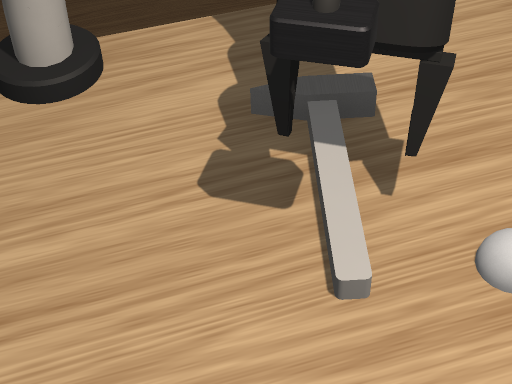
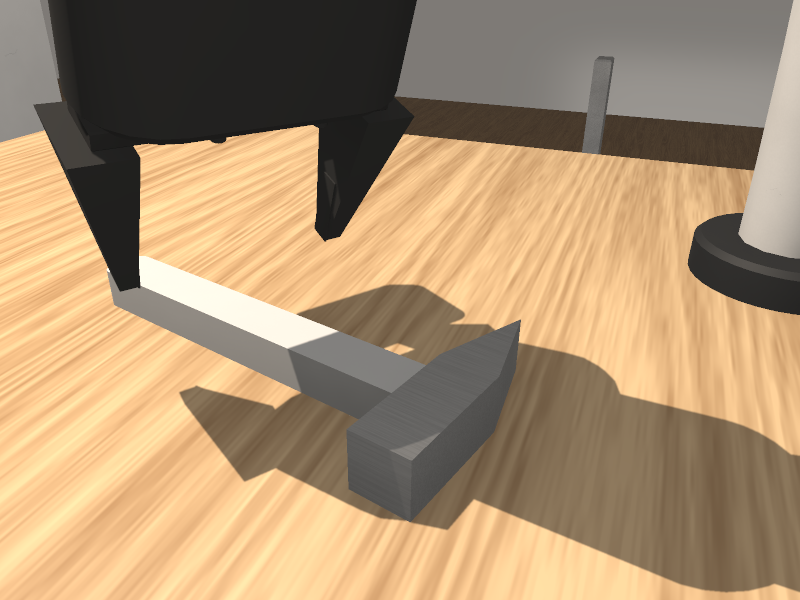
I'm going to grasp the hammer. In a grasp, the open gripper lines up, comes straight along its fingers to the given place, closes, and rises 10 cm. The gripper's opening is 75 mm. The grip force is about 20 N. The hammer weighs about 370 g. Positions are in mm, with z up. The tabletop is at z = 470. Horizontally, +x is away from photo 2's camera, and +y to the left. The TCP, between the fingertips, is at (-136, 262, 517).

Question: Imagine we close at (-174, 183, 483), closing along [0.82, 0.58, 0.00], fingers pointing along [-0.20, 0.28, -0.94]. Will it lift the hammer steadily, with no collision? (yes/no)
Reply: yes
